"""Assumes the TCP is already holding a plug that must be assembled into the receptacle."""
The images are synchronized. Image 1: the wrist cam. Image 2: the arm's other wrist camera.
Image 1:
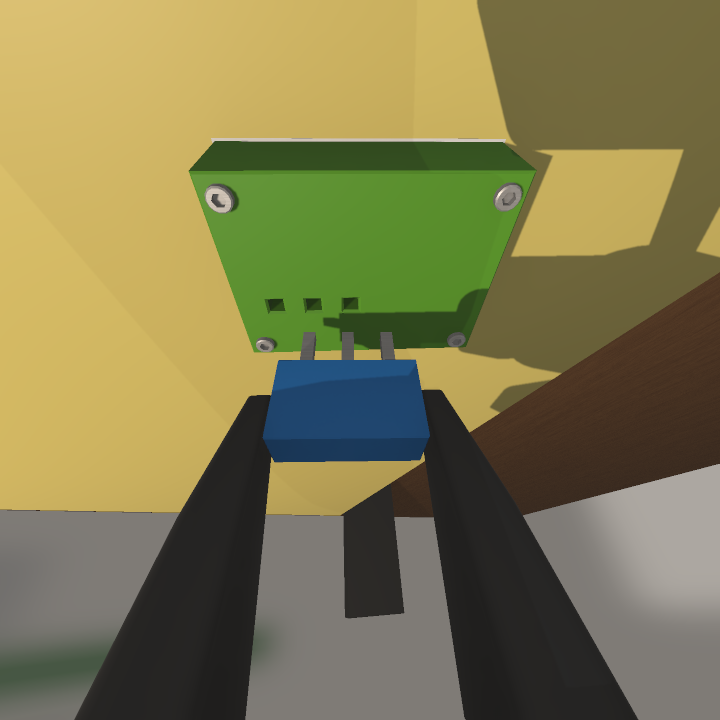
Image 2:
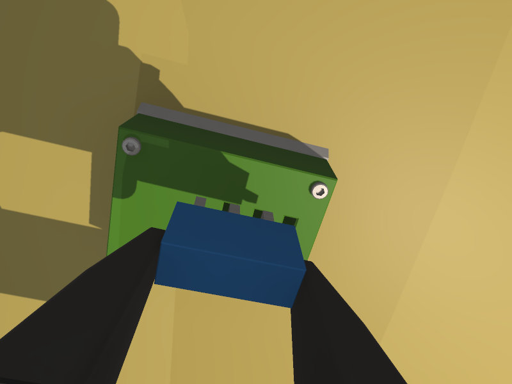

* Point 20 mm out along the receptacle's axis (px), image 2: (259, 244)
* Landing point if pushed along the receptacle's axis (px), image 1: (347, 317)
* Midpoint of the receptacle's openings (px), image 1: (313, 305)
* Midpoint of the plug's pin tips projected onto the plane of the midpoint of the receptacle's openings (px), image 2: (235, 198)
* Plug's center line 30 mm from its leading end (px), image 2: (231, 258)
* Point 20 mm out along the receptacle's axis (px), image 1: (310, 351)
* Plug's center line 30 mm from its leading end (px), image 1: (347, 419)

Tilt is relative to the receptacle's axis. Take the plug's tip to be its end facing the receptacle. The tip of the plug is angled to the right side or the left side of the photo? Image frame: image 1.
It is angled to the right side.

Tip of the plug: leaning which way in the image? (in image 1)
Right

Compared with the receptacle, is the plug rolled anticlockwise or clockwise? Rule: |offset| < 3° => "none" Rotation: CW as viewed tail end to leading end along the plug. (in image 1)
none
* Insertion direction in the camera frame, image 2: [0.00, -0.41, 0.91]
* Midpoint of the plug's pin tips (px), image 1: (348, 335)

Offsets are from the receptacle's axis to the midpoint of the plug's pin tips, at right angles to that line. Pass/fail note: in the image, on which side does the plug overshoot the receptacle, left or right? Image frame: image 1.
Right

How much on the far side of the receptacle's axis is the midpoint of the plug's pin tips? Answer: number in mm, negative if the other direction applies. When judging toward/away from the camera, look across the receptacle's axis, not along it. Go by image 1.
4.6

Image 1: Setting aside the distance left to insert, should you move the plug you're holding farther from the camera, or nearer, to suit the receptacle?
Nearer
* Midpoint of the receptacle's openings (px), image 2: (259, 216)
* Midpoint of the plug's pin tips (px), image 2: (234, 208)
